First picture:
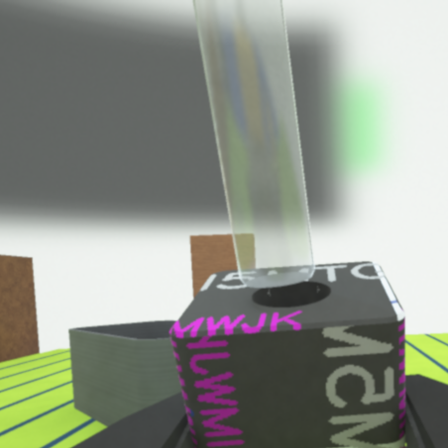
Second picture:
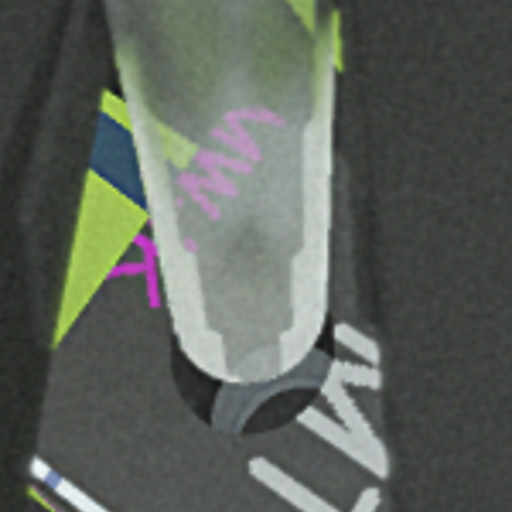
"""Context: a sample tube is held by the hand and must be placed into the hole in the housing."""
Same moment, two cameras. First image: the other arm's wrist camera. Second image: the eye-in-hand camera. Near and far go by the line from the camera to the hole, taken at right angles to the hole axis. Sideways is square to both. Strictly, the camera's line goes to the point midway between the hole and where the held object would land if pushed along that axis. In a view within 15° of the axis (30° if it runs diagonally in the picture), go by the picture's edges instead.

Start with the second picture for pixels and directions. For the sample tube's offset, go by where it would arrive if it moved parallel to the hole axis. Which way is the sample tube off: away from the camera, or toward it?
away
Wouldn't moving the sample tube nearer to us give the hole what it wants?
Yes
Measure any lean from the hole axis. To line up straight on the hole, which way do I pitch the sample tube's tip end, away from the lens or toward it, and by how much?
Toward the lens, 4°
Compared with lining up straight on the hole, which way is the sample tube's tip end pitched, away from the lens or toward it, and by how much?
Away from the lens, 4°
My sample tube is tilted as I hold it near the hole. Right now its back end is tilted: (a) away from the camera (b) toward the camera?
b
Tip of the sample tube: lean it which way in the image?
Right
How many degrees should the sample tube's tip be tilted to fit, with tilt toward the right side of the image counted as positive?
5°
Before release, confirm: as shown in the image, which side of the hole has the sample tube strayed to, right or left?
Right
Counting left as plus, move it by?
0.8 mm
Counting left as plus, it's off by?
-0.8 mm
